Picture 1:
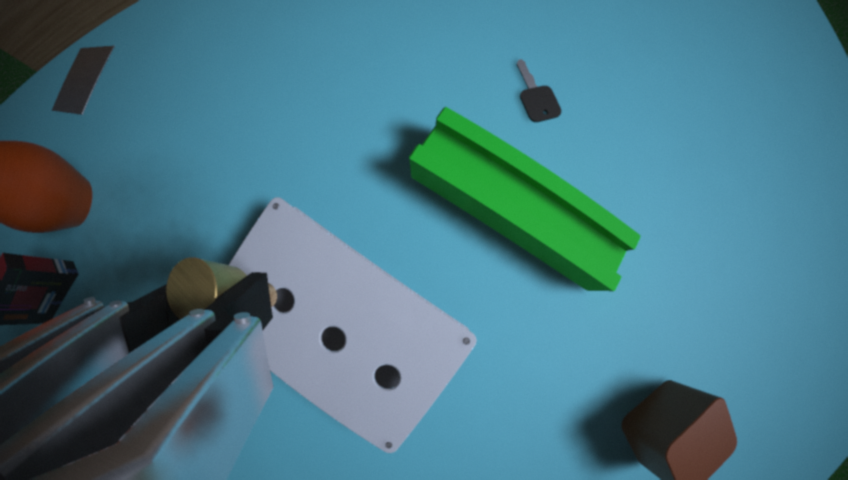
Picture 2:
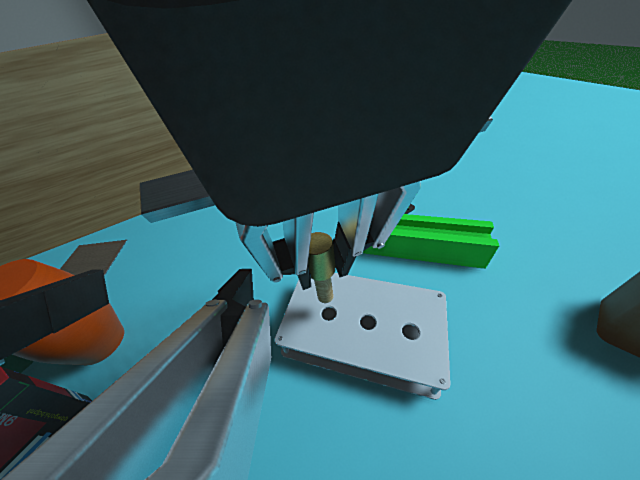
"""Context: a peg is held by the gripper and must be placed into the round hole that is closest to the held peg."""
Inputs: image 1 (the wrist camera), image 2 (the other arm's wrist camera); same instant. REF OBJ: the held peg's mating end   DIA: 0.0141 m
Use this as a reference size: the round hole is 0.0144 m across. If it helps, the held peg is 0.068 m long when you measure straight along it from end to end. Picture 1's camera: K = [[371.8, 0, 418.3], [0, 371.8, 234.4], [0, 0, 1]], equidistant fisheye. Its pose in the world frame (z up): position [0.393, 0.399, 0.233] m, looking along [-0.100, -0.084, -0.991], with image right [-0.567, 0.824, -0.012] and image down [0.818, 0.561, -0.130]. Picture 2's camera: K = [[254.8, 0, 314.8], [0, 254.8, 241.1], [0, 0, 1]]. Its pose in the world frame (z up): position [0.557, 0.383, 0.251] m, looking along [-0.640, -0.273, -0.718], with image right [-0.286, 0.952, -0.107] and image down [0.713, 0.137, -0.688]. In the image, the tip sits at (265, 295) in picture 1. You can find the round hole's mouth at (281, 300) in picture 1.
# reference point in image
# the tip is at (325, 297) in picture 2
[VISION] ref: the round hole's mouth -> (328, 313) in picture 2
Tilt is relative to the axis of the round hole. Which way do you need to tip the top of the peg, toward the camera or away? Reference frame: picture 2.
toward
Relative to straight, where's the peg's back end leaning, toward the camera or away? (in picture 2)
It's leaning away from the camera.
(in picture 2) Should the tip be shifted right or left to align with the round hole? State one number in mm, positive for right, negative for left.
0.6
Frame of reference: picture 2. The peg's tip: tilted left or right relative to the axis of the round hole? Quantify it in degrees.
Right, 1°
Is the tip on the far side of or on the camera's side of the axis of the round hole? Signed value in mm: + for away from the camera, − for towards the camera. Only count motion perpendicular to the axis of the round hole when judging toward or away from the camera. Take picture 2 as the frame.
3.0
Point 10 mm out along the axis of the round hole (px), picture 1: (275, 301)
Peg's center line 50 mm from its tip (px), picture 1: (215, 292)
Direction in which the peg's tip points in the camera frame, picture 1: [0.01, 0.18, 0.98]
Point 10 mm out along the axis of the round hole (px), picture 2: (327, 307)
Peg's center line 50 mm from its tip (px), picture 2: (319, 259)
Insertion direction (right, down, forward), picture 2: [0.11, 0.69, 0.72]
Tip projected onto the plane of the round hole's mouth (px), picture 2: (327, 310)
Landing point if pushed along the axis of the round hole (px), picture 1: (282, 294)
